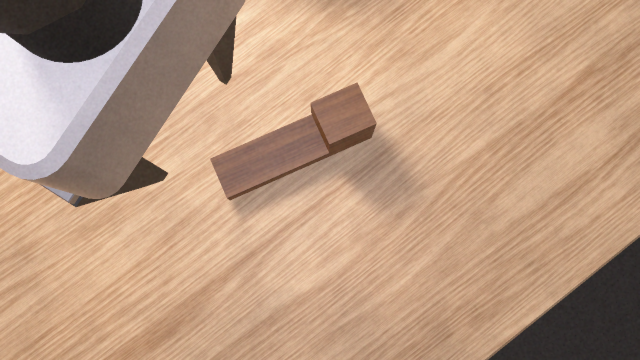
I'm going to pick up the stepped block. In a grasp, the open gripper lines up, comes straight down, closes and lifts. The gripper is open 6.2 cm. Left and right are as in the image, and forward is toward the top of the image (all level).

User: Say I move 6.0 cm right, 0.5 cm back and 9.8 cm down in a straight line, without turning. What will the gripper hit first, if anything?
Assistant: The stepped block
